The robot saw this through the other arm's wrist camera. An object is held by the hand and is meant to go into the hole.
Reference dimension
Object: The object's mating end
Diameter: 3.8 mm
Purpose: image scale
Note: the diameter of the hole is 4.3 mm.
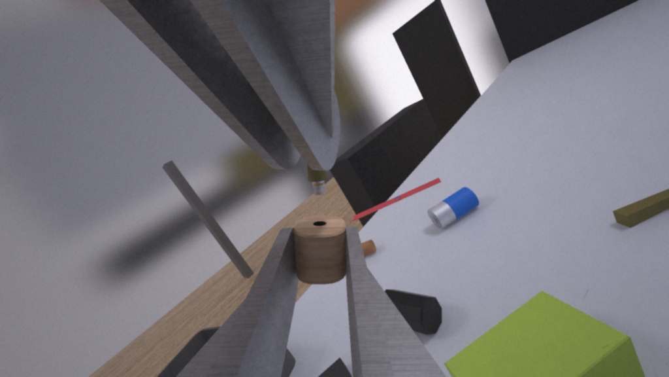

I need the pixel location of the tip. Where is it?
(319, 193)
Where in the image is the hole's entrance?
(319, 223)
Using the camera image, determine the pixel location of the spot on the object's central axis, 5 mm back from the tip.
(317, 178)
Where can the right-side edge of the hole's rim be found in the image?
(326, 223)
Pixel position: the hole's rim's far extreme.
(319, 221)
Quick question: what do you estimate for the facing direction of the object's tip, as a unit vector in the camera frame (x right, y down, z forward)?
[0.11, 0.94, 0.31]
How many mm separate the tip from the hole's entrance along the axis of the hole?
9.9 mm
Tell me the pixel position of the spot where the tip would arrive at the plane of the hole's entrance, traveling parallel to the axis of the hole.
(320, 222)
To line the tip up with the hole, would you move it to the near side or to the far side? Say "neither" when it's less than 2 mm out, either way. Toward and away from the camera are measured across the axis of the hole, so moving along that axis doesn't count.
neither
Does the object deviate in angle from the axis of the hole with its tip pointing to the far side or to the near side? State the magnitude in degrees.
3 degrees to the far side
